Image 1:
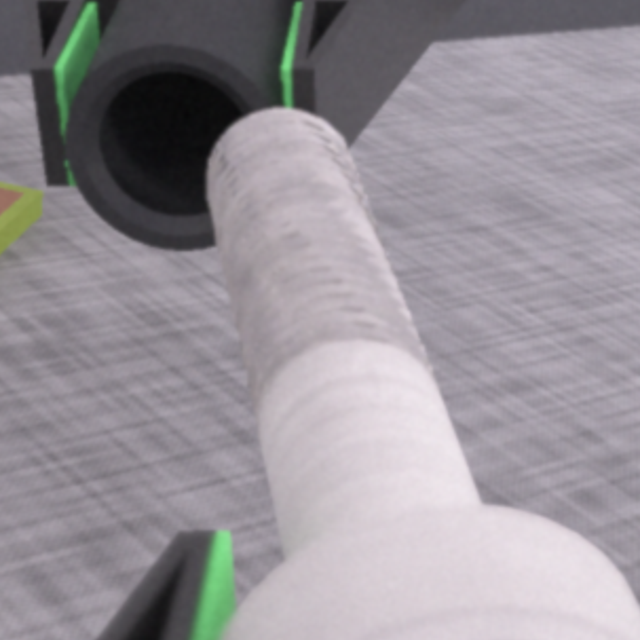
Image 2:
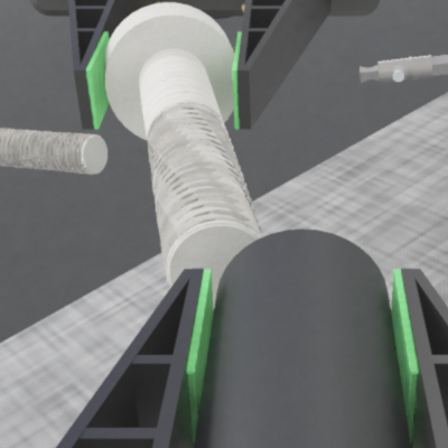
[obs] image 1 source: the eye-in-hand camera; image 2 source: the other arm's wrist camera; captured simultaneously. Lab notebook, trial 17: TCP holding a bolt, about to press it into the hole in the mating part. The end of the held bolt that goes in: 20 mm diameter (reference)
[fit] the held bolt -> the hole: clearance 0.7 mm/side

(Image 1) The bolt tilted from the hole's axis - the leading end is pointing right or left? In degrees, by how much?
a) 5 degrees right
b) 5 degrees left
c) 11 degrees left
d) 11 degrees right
c

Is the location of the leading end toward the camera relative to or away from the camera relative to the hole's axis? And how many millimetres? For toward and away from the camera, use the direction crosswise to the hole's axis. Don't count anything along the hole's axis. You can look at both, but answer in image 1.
toward, 5.5 mm

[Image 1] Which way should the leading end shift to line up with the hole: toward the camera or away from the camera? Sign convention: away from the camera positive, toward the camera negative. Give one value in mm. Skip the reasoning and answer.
5.5

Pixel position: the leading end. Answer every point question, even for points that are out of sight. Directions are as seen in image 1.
(279, 176)

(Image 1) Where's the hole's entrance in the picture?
(174, 151)

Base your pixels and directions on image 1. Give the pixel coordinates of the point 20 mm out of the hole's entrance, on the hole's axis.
(154, 212)

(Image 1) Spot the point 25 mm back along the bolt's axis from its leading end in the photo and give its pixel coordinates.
(303, 259)

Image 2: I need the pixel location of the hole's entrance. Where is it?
(302, 304)

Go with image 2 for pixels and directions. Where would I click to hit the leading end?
(218, 269)

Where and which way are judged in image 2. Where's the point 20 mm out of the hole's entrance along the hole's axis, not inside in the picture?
(302, 248)

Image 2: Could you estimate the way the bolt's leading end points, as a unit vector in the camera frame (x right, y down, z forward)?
[0.20, 0.51, -0.84]

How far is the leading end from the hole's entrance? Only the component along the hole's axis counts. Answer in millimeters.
10.5 mm

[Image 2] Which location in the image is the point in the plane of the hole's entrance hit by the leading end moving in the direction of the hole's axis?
(214, 300)

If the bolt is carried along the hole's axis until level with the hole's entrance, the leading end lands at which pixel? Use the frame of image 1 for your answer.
(285, 145)
